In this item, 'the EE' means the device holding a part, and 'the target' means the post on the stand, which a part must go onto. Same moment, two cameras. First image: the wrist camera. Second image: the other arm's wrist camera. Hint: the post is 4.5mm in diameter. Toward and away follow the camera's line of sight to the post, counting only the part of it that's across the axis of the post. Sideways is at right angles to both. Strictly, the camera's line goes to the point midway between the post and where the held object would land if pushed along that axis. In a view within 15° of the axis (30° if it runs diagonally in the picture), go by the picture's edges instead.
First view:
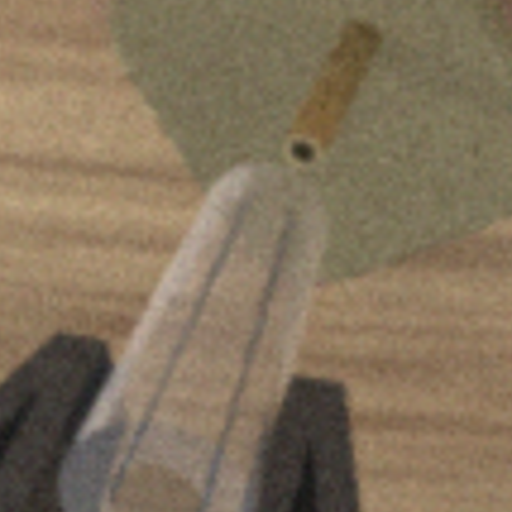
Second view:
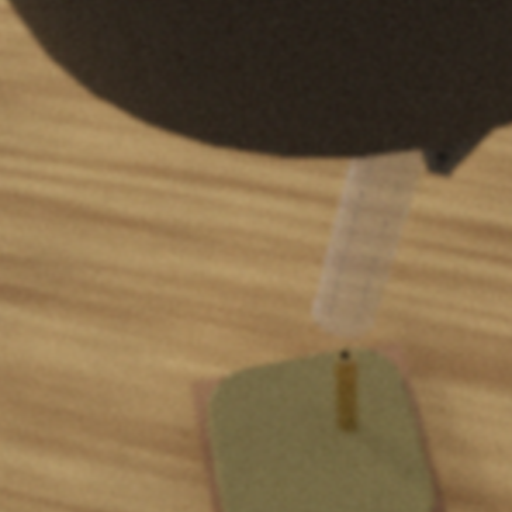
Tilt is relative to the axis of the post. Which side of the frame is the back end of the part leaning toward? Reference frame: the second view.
Right
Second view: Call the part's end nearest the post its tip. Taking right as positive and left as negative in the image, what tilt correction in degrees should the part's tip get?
12°
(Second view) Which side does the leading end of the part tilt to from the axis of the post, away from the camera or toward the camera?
Toward
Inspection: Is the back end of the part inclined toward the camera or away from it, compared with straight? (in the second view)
The back end is inclined 10° away from the camera.
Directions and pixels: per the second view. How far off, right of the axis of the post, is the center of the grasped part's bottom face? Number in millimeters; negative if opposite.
-0.2
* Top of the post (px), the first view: (302, 152)
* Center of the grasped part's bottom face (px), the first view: (265, 220)
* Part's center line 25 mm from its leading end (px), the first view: (224, 326)
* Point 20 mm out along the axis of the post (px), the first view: (244, 266)
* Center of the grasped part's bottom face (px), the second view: (343, 316)
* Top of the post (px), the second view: (345, 355)
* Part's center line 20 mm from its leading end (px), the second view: (367, 229)
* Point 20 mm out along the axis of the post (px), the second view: (343, 291)
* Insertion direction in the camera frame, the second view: [-0.01, 0.47, 0.88]
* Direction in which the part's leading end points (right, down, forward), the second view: [-0.21, 0.61, 0.76]
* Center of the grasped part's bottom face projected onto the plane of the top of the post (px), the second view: (344, 354)
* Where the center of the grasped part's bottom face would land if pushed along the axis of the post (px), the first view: (300, 151)
